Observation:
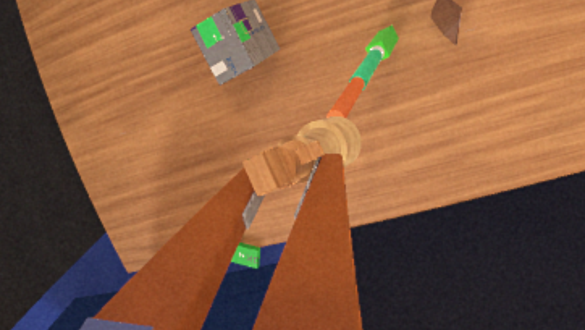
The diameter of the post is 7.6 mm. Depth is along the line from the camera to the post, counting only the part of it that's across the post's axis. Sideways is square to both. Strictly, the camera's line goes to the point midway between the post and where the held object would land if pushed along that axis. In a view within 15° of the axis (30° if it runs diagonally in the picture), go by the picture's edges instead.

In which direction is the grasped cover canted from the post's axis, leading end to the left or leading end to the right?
Right

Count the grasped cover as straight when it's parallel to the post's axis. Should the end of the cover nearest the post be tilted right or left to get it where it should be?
left

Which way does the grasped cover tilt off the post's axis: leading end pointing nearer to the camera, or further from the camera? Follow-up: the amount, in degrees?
7° further

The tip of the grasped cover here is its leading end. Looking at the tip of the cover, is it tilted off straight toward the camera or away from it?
Away
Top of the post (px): (335, 119)
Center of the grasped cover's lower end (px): (336, 141)
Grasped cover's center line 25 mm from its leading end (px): (313, 151)
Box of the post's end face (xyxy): [326, 110, 344, 127]
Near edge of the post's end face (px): (339, 111)
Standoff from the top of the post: 26.9 mm
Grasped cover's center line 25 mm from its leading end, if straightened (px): (322, 168)
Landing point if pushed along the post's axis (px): (348, 119)
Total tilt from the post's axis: 14°
